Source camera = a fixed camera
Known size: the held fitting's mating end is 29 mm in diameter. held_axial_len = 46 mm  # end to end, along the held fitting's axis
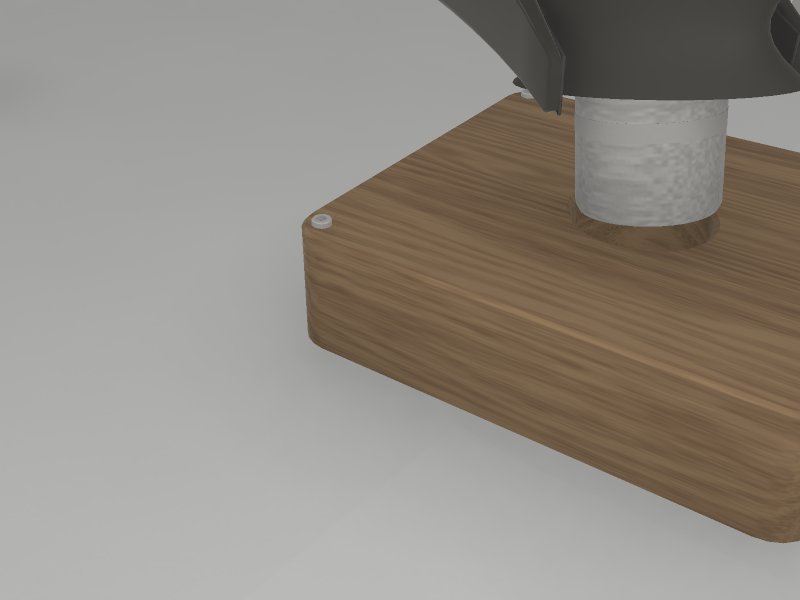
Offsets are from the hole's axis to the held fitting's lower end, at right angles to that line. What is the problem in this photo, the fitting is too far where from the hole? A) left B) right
B
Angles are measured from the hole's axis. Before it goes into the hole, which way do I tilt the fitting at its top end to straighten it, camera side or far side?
Camera side
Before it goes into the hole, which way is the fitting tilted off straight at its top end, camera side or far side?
Far side
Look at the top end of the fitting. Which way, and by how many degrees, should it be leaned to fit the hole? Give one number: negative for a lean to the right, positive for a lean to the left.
-7.6°
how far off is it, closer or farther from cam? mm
closer, 5.7 mm
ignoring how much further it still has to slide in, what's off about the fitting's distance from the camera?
it's too close
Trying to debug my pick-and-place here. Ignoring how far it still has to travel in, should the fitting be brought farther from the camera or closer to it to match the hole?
Farther
